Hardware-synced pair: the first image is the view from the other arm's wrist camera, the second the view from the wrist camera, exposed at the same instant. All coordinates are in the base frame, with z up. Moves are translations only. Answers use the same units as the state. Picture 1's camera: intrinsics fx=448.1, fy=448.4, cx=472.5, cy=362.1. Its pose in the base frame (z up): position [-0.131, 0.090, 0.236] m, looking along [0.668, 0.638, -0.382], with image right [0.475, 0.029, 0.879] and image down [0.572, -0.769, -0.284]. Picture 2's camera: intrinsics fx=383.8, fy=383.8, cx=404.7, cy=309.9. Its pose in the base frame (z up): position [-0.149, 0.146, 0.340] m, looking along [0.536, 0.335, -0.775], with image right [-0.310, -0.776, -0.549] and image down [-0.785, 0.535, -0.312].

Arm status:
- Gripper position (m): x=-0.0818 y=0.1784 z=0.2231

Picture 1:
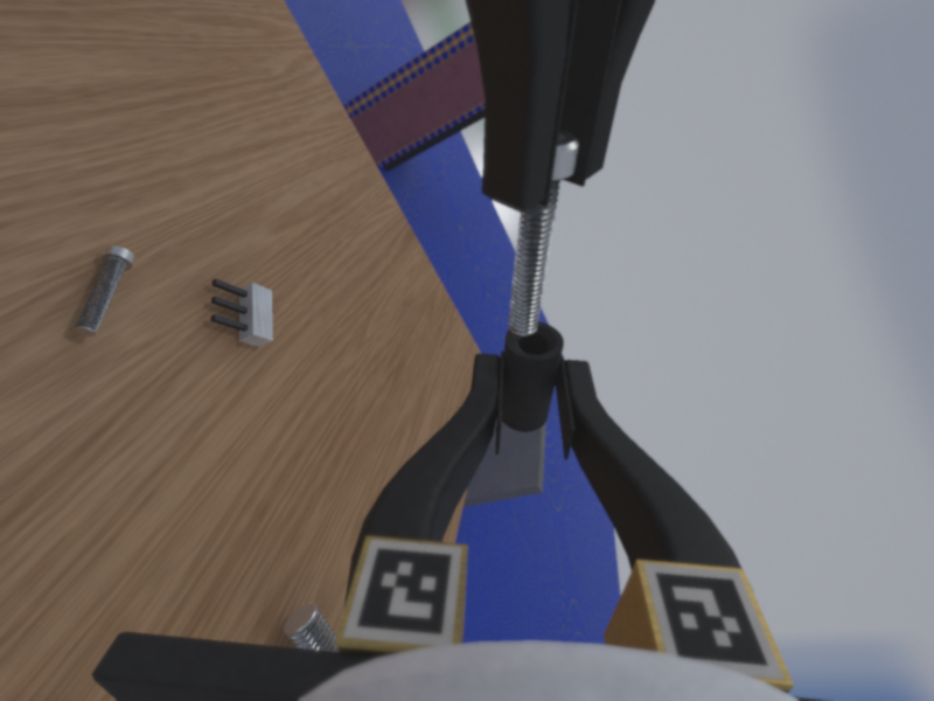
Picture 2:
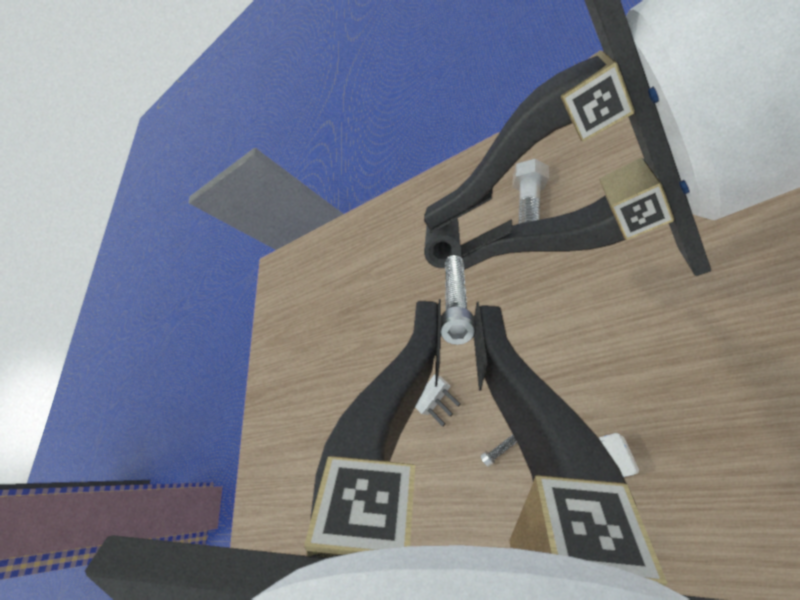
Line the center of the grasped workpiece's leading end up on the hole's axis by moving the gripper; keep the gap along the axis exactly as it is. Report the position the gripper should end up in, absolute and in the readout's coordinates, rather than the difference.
x=-0.0794 y=0.1817 z=0.2267
